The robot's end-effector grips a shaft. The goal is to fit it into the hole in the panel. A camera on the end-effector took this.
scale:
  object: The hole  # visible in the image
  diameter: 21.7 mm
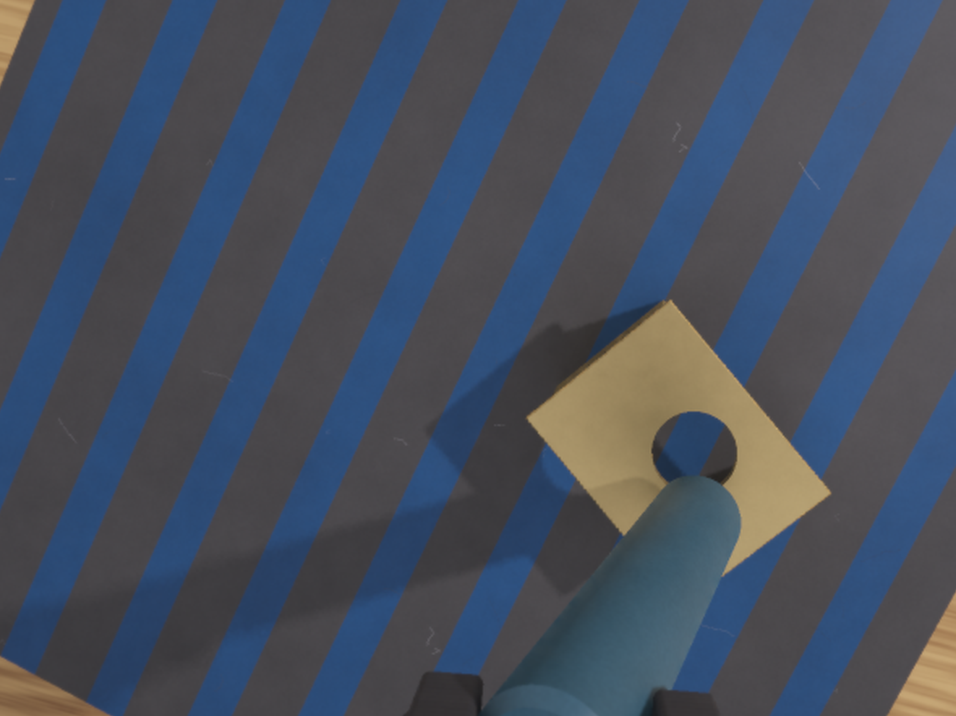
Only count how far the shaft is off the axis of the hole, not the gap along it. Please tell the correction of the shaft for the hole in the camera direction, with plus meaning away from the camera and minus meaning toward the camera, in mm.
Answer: -11.7 mm
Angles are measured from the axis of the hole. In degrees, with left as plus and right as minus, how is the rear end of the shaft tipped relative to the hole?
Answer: +13°
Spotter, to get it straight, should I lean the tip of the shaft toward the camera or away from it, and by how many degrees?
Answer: Toward the camera, 3°
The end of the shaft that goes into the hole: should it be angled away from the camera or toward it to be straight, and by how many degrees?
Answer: Toward the camera, 3°
